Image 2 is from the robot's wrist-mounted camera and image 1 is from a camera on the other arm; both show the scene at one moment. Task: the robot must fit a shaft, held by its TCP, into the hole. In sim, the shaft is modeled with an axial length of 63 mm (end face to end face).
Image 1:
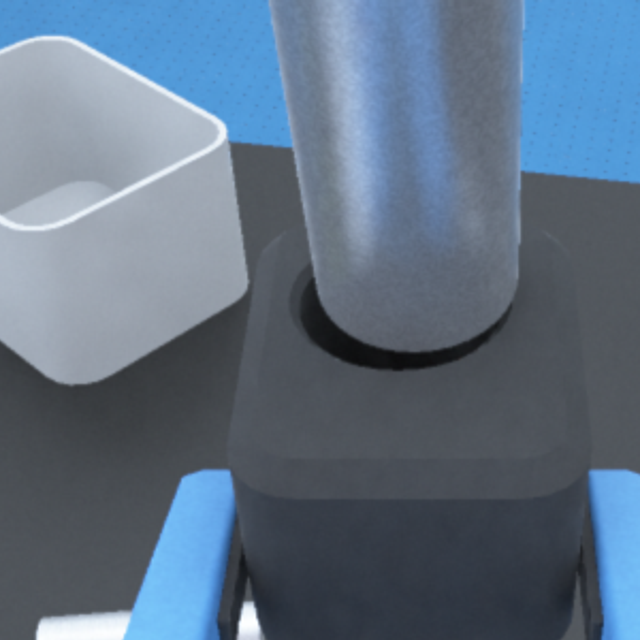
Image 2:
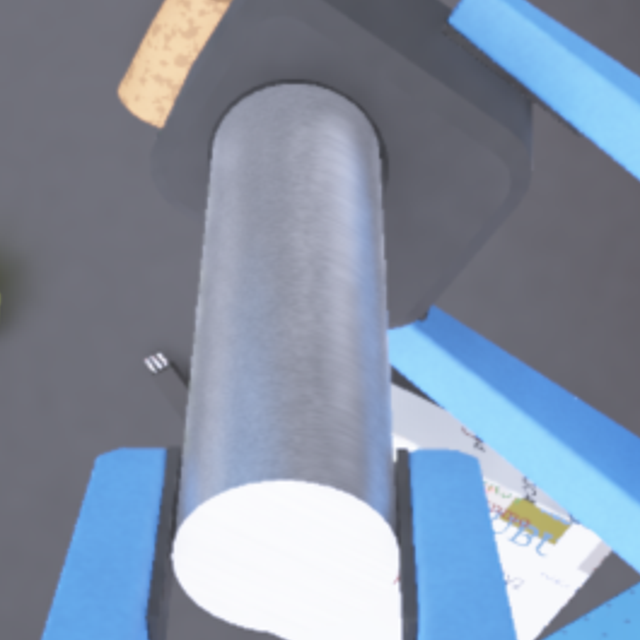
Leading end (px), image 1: [417, 274]
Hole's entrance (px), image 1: [400, 297]
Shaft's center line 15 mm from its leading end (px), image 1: [408, 151]
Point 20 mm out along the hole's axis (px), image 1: [394, 109]
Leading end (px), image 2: [296, 159]
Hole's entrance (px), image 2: [297, 166]
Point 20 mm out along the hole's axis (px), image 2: [273, 250]
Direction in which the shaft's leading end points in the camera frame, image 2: [0.00, -0.72, 0.69]
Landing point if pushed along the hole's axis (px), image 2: [298, 151]
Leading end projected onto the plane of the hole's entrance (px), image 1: [417, 290]
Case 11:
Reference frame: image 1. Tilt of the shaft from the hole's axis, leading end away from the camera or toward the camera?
Away
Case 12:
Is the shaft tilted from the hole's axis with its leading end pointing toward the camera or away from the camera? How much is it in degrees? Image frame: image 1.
9° away
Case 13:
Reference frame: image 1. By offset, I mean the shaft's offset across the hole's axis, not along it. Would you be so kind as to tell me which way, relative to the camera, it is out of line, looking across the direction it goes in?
Away from the camera
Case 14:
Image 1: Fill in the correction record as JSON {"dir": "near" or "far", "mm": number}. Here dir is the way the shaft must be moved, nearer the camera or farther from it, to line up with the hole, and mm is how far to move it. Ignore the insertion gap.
{"dir": "near", "mm": 0.9}
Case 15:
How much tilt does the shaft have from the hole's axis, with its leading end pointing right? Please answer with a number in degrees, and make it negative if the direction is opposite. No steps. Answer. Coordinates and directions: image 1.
2
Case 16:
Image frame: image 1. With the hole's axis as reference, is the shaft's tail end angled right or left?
Left
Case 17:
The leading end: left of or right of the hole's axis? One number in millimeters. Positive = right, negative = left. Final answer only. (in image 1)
1.6
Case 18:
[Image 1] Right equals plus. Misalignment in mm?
1.6 mm
